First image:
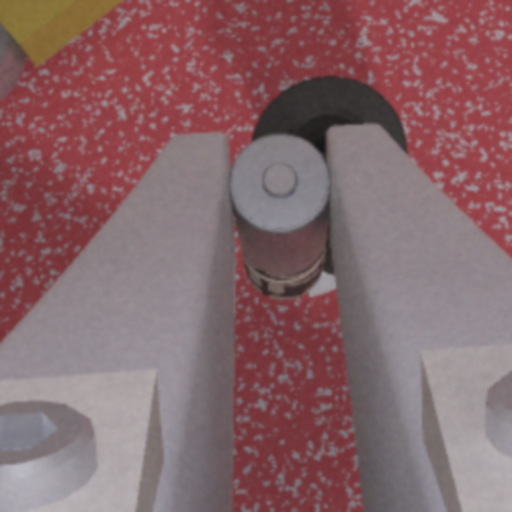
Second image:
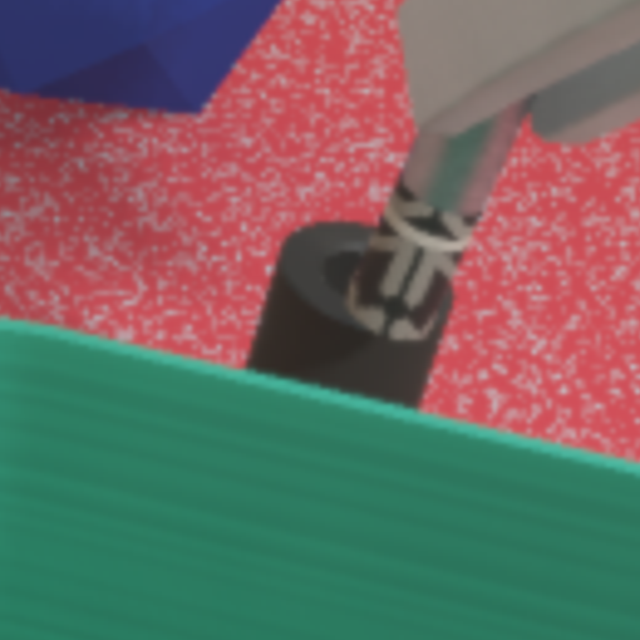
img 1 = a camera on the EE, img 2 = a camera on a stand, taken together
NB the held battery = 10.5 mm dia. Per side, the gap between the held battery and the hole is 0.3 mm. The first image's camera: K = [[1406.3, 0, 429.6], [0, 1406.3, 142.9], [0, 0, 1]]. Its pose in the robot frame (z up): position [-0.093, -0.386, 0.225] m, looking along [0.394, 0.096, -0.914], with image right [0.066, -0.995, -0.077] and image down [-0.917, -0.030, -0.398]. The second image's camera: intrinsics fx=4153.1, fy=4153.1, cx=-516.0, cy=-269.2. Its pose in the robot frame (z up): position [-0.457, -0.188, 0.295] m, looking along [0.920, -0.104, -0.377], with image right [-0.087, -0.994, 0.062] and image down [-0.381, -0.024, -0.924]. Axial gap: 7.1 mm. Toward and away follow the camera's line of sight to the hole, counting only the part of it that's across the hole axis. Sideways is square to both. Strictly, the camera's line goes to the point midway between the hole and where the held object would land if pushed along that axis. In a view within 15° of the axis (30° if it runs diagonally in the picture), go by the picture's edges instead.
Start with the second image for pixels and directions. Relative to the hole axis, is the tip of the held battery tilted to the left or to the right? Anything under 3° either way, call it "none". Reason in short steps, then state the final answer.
Tip at (386, 314)
20 mm back along its center line: (446, 181)
If it were straight, that would be at (429, 181)
The difference has a component of 15.8 px to the right
At about 8.79 px/mm, that's 15.8 / 8.79 = 1.8 mm
Its back end leans asin(1.8 / 20) = 5° that way, so its tip points to the left
=> Left
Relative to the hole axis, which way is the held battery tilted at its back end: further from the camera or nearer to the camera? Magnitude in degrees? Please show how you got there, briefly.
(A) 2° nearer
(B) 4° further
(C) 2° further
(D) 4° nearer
Tip at (386, 314)
20 mm back along its center line: (446, 181)
If it were straight, that would be at (429, 181)
The difference has a component of 6.1 px further from the camera
At about 4.69 px/mm, that's 6.1 / 4.69 = 1.3 mm
Its back end leans asin(1.3 / 20) = 4° that way, so its tip points nearer to the camera
=> B
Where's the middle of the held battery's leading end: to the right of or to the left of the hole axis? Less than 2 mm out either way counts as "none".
Right
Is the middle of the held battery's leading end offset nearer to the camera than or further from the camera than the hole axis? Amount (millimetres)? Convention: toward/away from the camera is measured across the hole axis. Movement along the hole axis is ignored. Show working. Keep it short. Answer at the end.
The second image: tip at (386, 314), hole at (367, 273)
The first image: tip at (284, 261), hole at (328, 150)
Let g be the gap along the axis, d the offset away from the second image's camera, and s the offset to the right in the second image
s ≈ 3.7 mm
In the second image it looks -3.9 mm out along the axis: 0.82 g + 0.57 d = -3.9
In the first image it looks -10.5 mm across the axis (right is positive): 0.75 d + 0.66 s = -10.5
Solving: g = 7.2 mm, d = -17.3 mm
=> 17.3 mm nearer
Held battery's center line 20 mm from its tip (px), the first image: (282, 230)
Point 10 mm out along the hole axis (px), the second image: (387, 209)
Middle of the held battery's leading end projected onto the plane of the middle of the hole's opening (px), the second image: (372, 360)
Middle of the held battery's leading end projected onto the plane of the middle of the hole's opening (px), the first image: (290, 269)
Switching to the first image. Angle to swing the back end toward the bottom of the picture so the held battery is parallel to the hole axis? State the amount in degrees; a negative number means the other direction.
1
